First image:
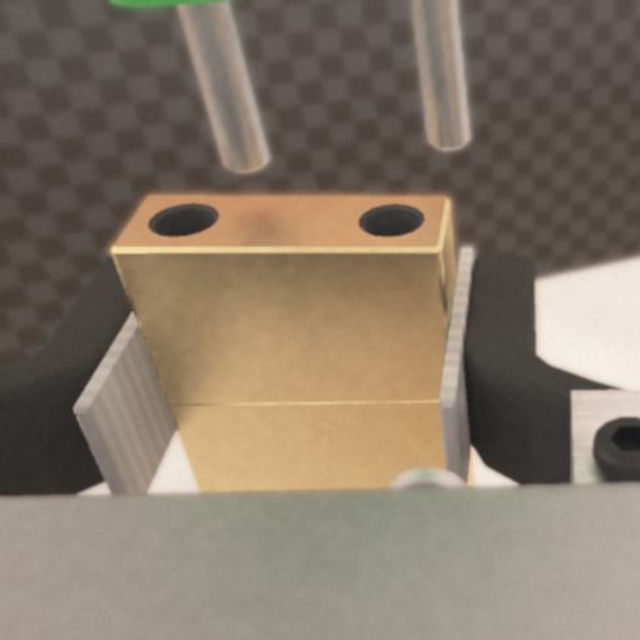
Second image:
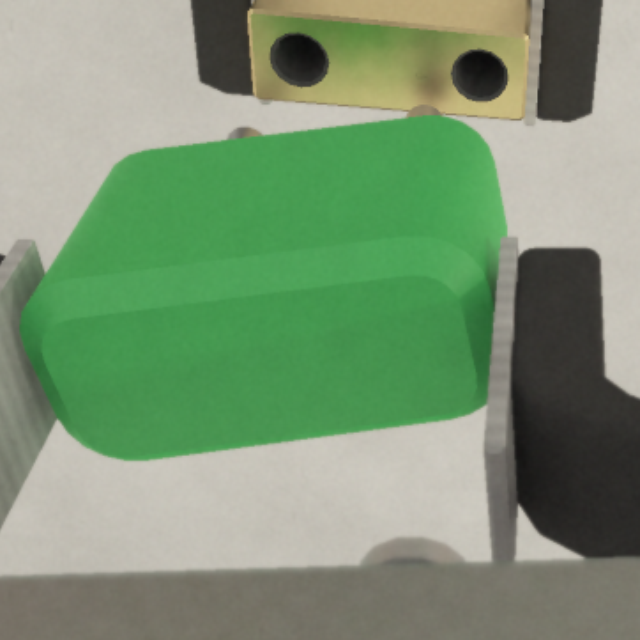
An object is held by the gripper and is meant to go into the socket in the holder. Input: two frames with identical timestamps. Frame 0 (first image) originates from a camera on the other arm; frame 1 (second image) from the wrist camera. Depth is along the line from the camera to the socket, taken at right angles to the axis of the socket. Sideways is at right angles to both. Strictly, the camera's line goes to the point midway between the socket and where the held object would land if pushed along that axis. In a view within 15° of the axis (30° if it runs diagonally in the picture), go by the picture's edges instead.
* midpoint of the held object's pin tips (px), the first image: (351, 153)
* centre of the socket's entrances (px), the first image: (288, 219)
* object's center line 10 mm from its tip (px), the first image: (332, 52)
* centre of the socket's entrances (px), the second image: (390, 68)
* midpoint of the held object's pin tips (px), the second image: (337, 132)
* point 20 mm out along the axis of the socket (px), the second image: (368, 153)
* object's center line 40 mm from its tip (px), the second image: (275, 337)
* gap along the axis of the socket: 3.8 mm
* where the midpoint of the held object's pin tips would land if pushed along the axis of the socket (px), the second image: (342, 117)
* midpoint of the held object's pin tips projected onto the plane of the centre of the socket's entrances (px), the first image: (356, 187)
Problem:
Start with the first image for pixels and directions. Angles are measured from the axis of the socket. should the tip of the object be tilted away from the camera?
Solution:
no
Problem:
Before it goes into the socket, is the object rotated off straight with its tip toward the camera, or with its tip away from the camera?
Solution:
It's rotated with its tip away from the camera.
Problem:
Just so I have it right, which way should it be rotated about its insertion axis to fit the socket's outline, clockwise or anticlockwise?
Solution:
Clockwise
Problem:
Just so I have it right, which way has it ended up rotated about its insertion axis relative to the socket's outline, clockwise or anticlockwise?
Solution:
Anticlockwise
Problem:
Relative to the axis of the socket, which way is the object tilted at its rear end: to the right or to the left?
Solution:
left
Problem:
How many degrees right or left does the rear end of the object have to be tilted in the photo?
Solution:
2° right.
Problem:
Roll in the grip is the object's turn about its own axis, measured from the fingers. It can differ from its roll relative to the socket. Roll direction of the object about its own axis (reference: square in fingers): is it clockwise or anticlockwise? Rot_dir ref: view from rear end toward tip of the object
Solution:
anticlockwise
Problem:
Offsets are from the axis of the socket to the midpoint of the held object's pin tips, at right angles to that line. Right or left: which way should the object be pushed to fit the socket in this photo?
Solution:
It should be pushed to the left.
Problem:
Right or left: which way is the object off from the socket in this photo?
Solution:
It's off to the right.
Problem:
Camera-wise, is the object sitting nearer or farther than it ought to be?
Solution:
farther
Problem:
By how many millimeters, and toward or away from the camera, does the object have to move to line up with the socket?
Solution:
4.6 mm toward the camera.
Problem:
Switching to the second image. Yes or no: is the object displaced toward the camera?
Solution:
No
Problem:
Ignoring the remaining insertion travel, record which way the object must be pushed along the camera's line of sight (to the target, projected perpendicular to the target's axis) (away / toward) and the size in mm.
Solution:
Toward, 7.4 mm
